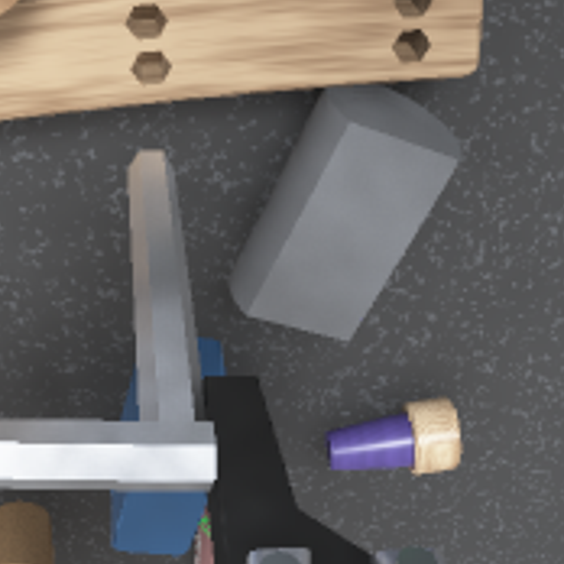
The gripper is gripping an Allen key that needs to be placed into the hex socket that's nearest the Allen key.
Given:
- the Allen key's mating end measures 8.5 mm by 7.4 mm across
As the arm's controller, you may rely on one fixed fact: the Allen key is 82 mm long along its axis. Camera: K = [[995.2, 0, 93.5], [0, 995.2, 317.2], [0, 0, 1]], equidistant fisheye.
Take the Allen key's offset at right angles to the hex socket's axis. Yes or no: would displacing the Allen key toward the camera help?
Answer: Yes
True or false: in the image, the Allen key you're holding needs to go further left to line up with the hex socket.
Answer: False
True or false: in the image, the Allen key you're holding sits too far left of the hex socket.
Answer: True
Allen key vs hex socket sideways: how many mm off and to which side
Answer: 2 mm, left
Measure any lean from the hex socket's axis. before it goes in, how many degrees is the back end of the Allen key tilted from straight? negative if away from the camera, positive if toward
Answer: +6.2°
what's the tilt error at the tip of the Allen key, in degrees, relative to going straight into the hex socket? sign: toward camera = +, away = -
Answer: -6.2°
